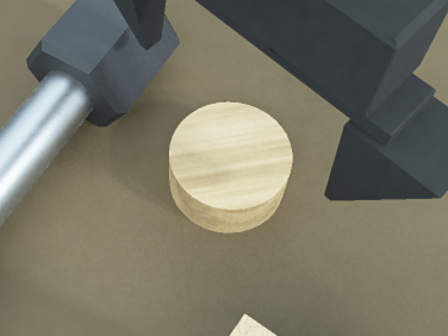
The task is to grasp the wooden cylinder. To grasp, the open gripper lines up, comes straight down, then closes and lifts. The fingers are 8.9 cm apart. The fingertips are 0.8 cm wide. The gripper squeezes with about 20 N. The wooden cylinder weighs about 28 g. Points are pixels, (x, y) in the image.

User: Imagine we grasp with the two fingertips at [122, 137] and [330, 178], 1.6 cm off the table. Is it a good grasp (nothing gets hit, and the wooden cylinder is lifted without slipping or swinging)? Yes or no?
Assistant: Yes
